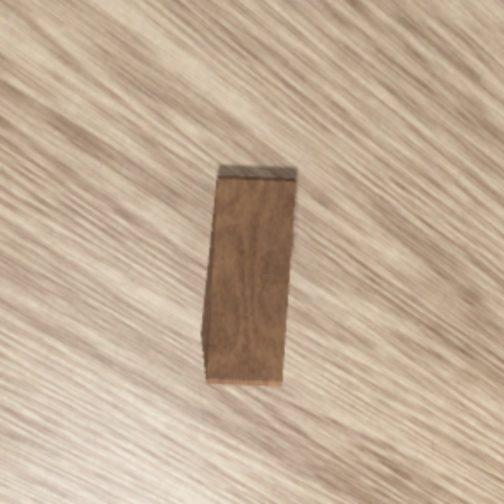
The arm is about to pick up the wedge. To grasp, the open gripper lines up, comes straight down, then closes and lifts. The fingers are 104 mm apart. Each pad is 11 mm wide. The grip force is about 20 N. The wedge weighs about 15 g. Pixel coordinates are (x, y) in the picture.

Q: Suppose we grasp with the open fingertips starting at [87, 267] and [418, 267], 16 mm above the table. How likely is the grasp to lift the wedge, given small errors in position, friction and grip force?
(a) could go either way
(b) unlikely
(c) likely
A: a
